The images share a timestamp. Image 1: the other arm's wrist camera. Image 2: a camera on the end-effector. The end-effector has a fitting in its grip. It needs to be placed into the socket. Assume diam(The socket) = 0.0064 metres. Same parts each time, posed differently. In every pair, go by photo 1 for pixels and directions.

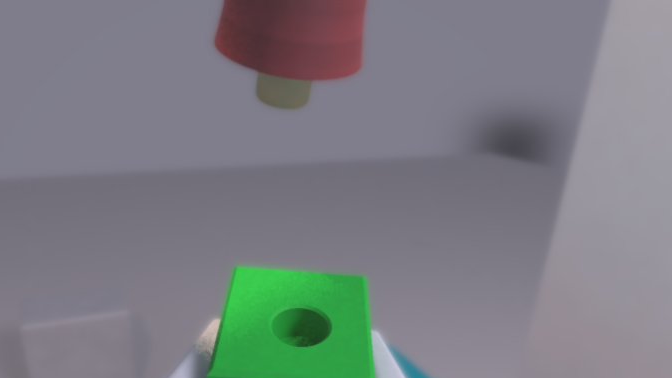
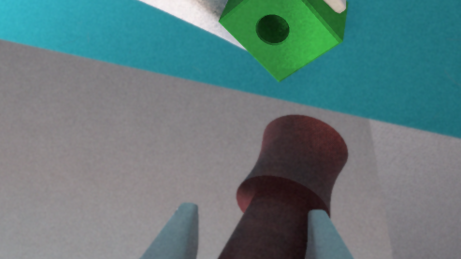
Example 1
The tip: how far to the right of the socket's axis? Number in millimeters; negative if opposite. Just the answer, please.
-3.3
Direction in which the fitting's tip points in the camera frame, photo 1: [-0.14, 0.73, 0.67]

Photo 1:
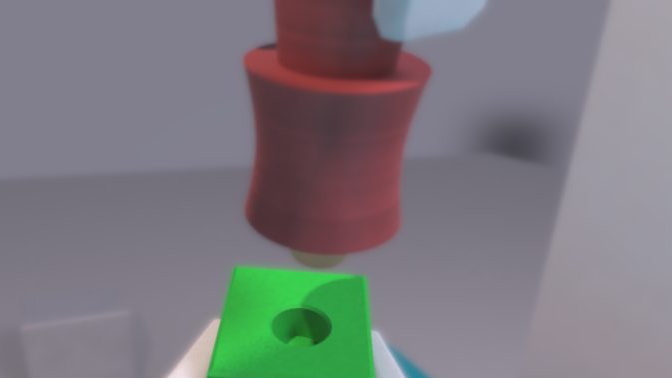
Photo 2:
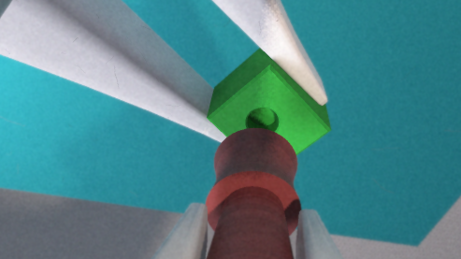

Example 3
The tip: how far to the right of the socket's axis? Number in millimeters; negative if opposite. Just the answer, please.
+1.2
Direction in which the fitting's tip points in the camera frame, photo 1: [-0.03, 0.78, 0.62]

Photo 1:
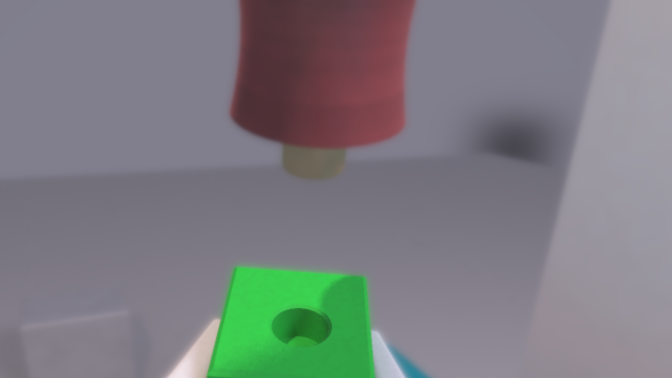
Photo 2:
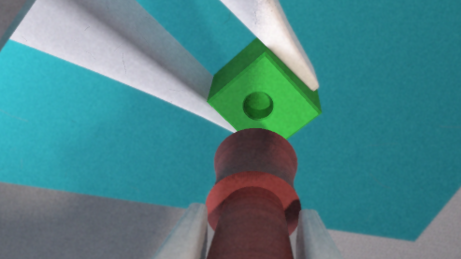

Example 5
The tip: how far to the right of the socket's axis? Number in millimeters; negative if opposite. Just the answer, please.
0.0
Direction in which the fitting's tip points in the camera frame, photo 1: [-0.03, 0.78, 0.62]

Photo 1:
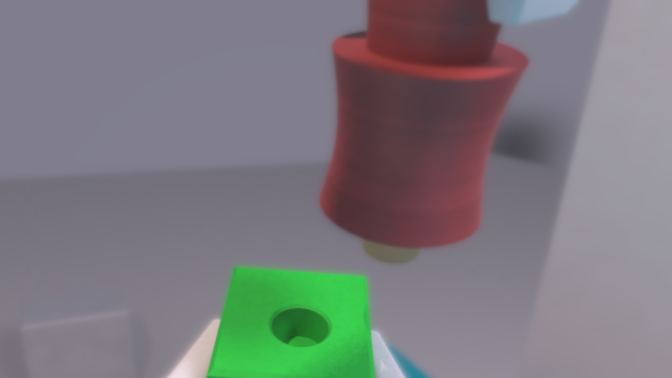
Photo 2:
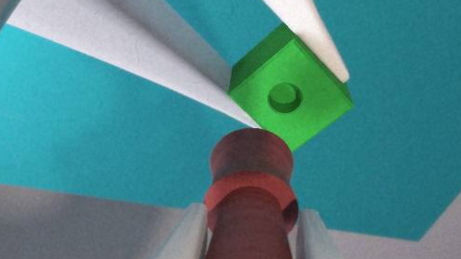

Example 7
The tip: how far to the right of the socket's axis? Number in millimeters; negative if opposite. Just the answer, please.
+8.1
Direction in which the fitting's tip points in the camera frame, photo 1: [-0.03, 0.79, 0.61]
